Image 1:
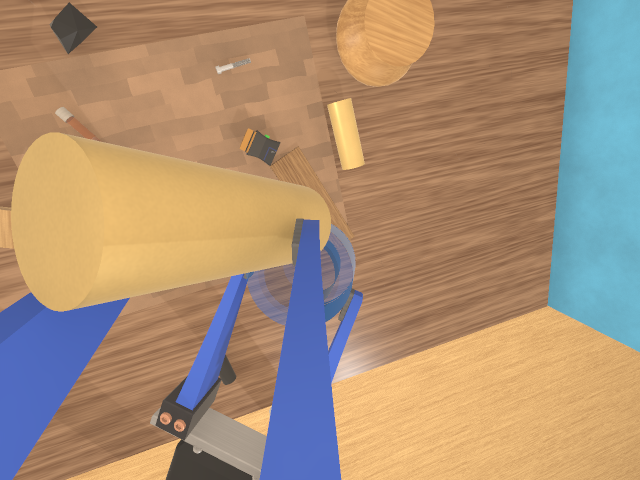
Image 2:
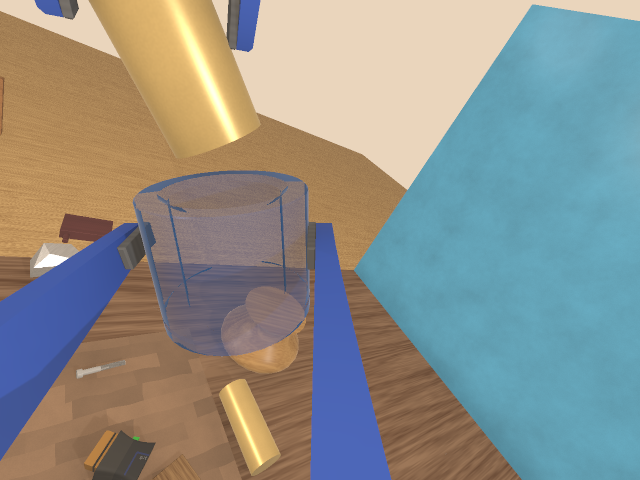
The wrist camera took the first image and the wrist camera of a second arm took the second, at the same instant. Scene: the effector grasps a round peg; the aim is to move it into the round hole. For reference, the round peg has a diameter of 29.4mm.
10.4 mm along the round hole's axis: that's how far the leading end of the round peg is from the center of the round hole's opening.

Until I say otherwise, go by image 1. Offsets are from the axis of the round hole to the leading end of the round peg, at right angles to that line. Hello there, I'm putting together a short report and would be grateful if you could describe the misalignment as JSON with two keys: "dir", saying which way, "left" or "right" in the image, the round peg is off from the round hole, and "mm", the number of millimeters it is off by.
{"dir": "right", "mm": 2}

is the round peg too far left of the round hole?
no

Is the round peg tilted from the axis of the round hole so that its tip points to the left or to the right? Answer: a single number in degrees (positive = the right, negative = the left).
18.6

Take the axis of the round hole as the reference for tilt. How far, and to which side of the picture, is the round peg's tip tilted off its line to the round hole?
18.6° to the right

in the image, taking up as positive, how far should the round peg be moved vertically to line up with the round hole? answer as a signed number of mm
-22 mm

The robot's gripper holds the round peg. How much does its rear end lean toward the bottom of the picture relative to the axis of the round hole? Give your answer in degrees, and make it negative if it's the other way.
-1.1
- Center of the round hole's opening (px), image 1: x=298, y=275
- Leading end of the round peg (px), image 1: x=296, y=223
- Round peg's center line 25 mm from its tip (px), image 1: x=255, y=223
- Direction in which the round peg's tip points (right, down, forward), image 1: [0.45, -0.04, 0.89]
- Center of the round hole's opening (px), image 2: x=225, y=188
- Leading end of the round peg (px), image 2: x=218, y=139
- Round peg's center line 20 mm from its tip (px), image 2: x=188, y=74
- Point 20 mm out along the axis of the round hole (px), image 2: x=216, y=111
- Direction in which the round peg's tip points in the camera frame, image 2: [0.30, 0.82, 0.49]
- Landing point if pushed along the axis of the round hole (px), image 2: x=222, y=171
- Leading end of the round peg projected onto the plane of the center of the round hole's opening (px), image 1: x=301, y=223

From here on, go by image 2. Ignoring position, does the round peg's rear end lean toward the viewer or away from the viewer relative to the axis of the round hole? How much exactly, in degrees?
0.6 degrees toward

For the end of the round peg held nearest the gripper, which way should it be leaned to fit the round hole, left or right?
right
